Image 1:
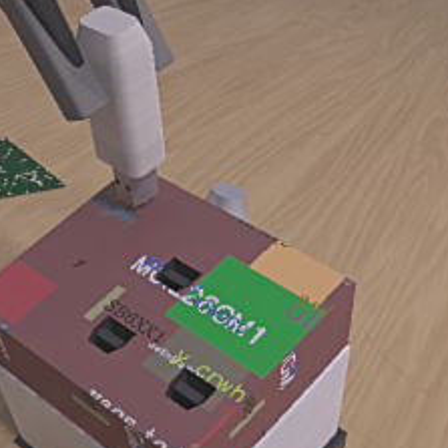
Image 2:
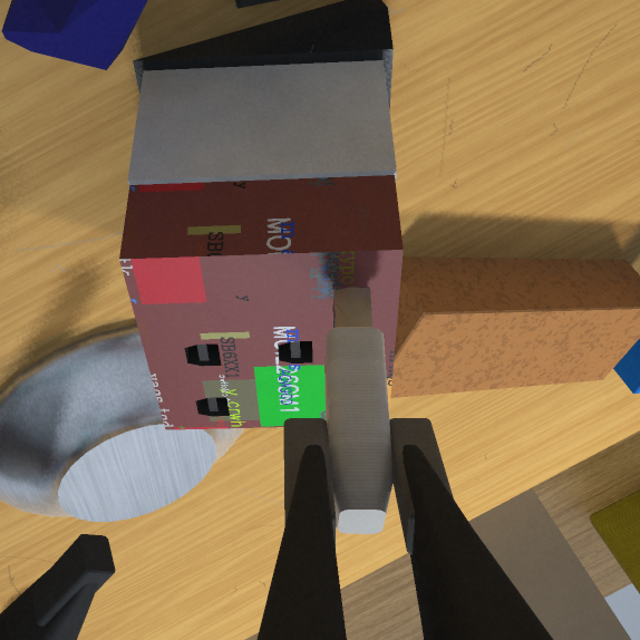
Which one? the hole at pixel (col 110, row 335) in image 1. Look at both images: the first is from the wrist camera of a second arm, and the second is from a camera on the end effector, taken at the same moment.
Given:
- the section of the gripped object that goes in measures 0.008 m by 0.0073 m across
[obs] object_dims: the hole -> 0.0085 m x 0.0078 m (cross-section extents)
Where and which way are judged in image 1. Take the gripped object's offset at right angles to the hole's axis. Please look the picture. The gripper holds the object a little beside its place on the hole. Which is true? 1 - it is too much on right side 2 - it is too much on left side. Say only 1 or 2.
1

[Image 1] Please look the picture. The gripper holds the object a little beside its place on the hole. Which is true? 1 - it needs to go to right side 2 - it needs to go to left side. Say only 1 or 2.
2

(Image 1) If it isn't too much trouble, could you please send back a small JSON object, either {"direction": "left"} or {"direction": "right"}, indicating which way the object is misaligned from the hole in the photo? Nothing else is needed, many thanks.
{"direction": "right"}

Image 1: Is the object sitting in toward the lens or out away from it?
out

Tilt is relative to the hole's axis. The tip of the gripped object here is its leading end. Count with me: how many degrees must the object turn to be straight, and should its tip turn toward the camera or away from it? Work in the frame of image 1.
2 degrees, toward the camera.

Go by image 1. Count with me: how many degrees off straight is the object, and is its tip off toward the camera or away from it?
2 degrees, away from the camera.

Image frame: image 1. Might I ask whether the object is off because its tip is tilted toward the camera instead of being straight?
No
